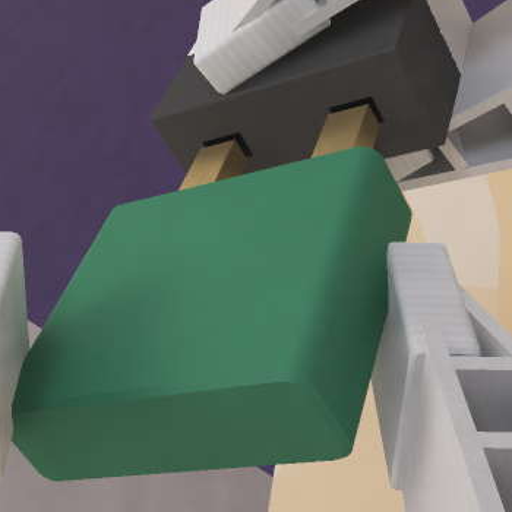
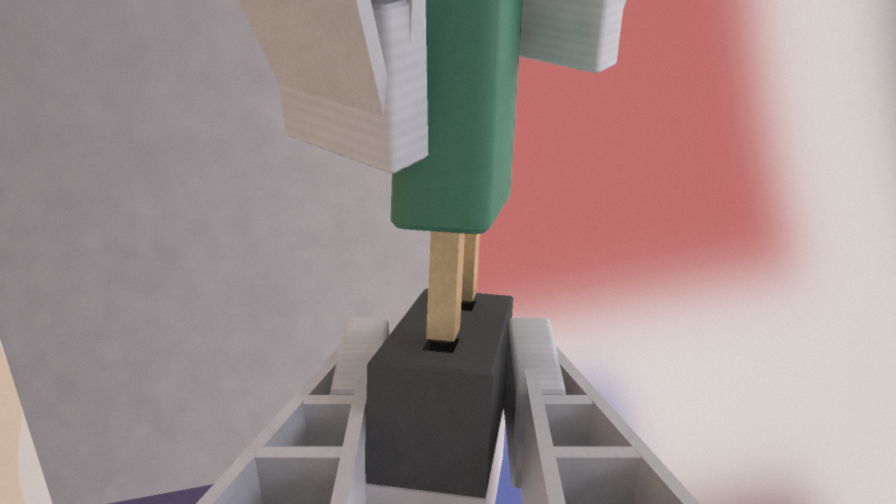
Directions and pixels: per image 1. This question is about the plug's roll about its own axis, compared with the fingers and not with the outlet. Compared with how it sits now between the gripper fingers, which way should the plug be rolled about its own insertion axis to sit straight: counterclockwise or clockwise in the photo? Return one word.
clockwise
